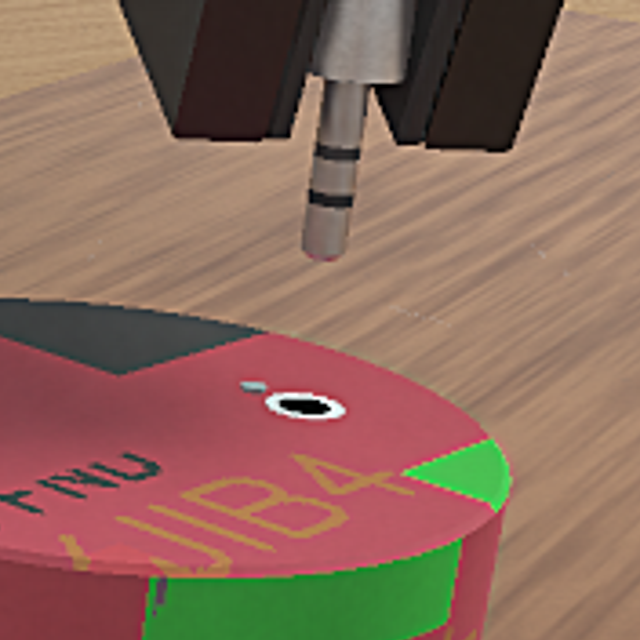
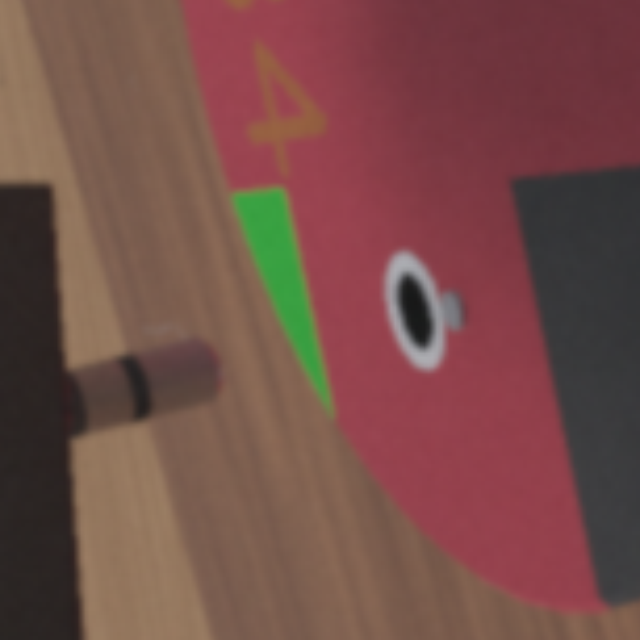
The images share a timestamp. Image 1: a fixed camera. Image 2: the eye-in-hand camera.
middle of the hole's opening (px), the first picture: (304, 406)
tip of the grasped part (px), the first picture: (321, 256)
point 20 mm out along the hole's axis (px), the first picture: (342, 150)
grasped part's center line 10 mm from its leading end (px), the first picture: (341, 125)
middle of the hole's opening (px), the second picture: (415, 310)
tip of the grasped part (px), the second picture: (212, 367)
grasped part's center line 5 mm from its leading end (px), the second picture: (122, 390)
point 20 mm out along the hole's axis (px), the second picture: (60, 402)
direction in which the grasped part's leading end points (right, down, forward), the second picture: [0.93, -0.24, 0.27]
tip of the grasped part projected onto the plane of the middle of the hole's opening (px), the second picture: (420, 313)
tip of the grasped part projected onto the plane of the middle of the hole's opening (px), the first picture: (300, 404)
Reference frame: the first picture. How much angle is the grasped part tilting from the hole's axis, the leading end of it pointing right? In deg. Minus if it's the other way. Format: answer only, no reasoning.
0
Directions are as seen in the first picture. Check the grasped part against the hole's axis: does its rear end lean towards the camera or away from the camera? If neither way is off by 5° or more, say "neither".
neither
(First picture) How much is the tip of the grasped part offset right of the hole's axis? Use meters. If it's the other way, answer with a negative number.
0.000
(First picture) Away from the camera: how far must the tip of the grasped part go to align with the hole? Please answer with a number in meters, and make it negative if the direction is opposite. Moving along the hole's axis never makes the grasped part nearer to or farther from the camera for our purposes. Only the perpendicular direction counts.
0.000
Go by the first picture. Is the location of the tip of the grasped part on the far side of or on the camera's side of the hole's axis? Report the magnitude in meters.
0.000 m
